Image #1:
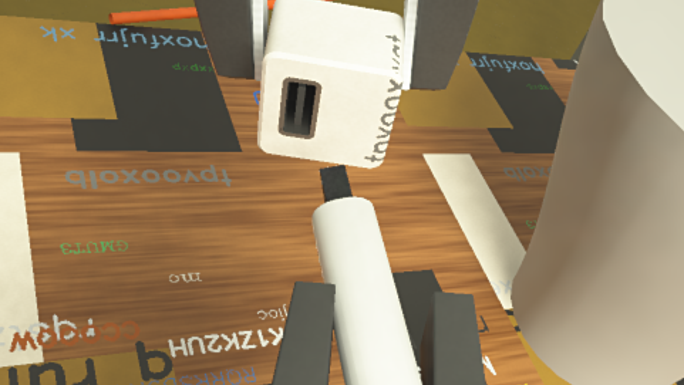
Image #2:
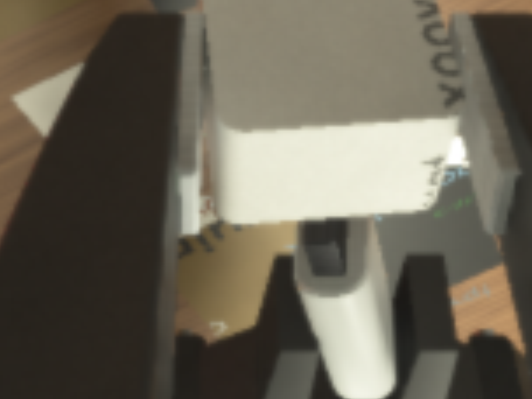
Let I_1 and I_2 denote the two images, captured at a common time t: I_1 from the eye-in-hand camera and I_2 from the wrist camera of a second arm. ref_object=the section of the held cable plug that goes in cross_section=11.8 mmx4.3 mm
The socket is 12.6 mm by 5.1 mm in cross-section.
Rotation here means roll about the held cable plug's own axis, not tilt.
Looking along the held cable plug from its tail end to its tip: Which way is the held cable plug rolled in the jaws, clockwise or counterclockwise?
counterclockwise
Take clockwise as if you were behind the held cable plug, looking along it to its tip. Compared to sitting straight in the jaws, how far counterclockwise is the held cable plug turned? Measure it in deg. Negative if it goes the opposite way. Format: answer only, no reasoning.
+7
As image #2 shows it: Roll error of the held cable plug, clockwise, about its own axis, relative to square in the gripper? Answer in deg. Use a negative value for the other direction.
+7
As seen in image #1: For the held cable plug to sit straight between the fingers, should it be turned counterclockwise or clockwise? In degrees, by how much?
clockwise, 7°
